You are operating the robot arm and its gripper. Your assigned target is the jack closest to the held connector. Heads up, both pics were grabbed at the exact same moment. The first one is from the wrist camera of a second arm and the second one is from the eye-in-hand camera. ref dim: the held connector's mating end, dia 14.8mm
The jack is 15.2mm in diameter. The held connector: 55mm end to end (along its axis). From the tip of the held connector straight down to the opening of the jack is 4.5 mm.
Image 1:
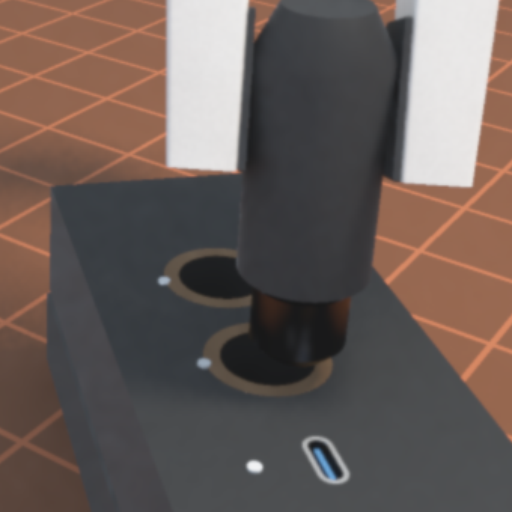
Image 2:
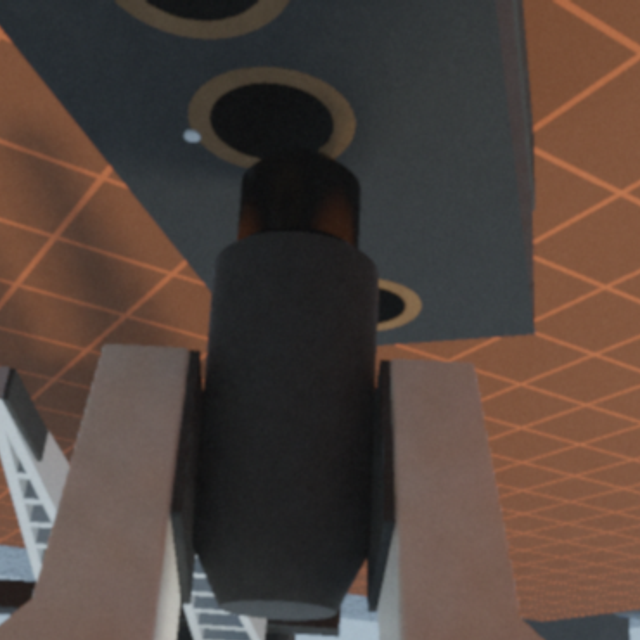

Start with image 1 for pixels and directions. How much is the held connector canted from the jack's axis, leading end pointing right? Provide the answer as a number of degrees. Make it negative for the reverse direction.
1

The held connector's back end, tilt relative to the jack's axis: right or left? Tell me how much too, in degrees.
left, 1 degree

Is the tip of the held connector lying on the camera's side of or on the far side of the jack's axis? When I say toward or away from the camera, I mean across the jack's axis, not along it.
camera's side

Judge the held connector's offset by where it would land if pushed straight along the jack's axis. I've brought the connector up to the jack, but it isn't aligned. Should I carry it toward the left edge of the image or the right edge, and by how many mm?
The left edge, 4.2 mm

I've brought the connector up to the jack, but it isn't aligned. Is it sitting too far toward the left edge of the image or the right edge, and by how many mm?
The right edge, 4.2 mm

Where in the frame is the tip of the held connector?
(296, 347)

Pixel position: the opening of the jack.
(267, 357)

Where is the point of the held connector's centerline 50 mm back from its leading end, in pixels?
(325, 37)

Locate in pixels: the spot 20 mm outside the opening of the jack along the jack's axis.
(278, 247)

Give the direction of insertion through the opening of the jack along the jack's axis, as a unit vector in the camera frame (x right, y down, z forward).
[-0.04, 0.90, 0.43]

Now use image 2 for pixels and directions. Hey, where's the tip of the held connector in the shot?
(302, 173)

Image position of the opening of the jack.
(272, 123)

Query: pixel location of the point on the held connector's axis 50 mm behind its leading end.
(279, 568)

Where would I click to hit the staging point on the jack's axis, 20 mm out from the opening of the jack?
(264, 273)

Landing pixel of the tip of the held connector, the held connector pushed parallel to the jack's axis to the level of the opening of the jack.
(303, 141)

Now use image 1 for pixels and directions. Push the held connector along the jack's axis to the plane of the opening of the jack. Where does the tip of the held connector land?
(293, 371)
